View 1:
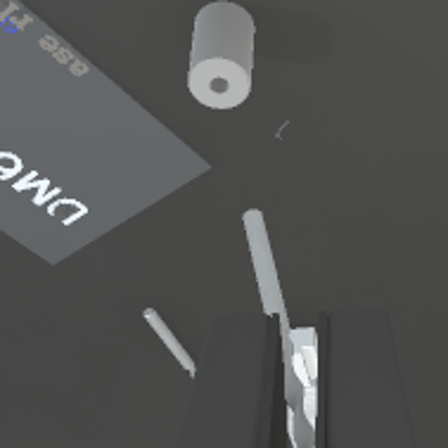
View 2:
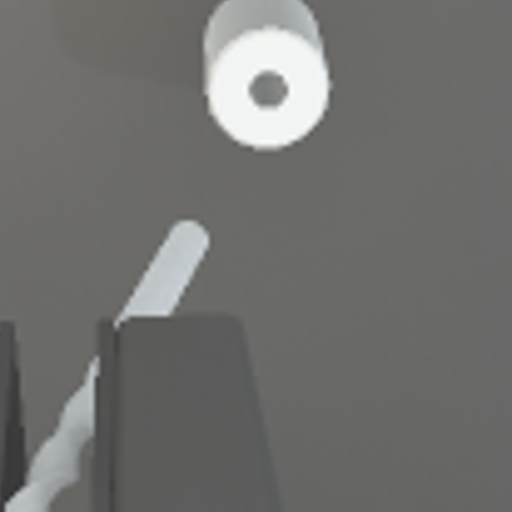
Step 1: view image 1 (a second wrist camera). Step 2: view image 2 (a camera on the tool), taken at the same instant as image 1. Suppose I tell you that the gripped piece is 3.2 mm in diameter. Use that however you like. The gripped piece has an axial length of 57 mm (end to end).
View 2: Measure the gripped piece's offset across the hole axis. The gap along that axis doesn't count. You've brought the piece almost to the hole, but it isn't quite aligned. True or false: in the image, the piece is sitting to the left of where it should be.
True

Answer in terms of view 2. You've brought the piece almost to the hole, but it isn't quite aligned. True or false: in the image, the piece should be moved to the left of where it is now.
False

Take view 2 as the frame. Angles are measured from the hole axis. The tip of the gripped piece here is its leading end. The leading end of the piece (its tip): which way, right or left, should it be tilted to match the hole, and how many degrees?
Left, 12.1°

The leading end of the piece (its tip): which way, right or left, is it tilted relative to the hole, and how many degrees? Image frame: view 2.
Right, 12.1°

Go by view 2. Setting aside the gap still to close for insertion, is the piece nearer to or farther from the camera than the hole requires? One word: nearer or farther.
farther

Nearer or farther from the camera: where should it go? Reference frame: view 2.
nearer
